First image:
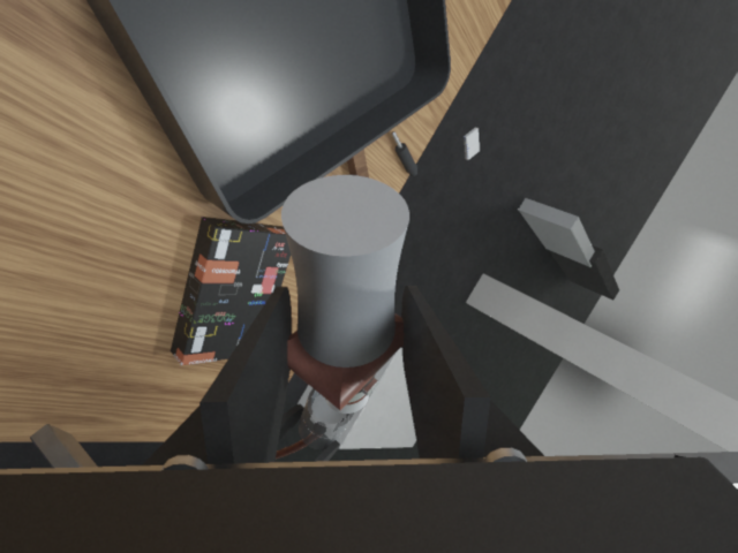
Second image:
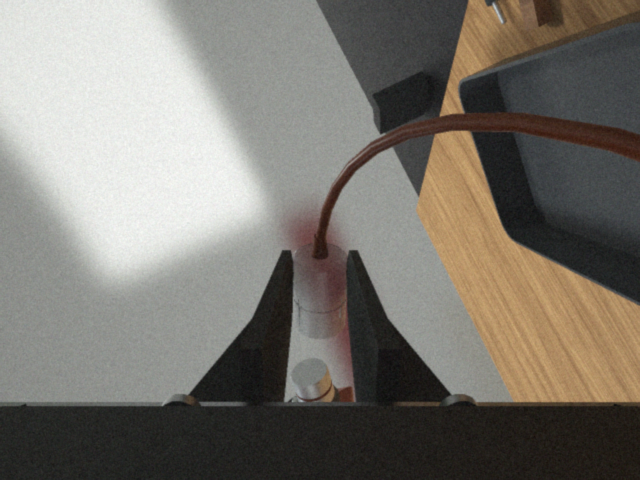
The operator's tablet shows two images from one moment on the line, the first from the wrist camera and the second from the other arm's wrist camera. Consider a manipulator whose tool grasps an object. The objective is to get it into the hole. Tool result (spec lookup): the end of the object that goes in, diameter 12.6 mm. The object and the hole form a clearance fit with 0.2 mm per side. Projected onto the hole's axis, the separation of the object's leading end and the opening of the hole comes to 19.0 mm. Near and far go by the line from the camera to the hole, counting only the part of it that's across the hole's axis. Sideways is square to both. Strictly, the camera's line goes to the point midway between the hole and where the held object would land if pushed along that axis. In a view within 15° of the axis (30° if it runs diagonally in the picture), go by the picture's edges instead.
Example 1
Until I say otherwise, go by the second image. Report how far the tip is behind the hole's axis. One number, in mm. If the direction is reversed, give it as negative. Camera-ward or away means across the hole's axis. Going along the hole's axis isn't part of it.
-2.4
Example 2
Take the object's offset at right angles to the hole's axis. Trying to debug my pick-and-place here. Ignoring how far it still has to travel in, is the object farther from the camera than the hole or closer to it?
Closer
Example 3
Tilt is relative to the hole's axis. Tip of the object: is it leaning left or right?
Left.
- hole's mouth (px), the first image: (331,403)
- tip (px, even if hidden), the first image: (346,393)
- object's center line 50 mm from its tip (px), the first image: (346,268)
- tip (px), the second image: (308,371)
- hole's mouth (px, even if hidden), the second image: (319,321)
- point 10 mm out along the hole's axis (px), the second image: (319,345)
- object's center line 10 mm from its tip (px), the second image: (315,393)
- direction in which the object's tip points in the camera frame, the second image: [-0.22, -0.88, -0.43]
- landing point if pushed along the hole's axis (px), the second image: (307,326)
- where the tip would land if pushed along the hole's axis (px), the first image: (334,417)
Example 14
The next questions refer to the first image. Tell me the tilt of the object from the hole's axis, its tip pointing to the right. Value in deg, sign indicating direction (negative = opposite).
13
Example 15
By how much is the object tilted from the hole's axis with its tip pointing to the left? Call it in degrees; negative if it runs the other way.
-13
